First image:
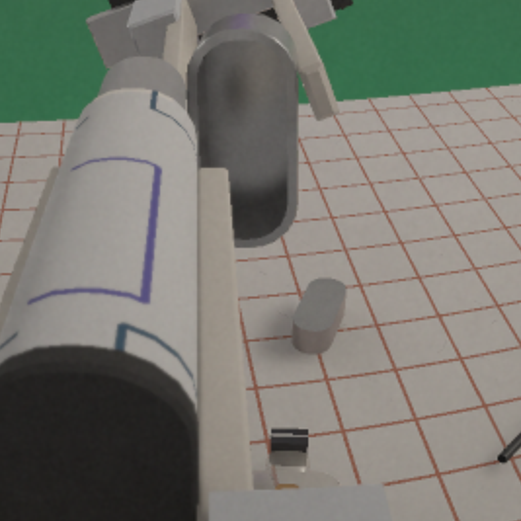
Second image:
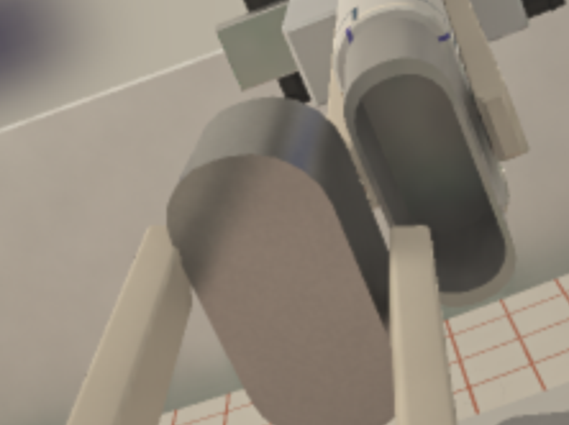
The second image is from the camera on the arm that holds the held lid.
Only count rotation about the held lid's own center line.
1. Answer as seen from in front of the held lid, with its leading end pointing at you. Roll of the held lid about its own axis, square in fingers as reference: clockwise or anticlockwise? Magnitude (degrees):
19° clockwise
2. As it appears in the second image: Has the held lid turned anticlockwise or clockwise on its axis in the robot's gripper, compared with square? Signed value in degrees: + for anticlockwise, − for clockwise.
+19
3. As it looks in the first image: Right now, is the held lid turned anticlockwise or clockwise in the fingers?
Clockwise
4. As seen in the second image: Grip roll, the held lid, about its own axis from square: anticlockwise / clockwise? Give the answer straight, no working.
Anticlockwise
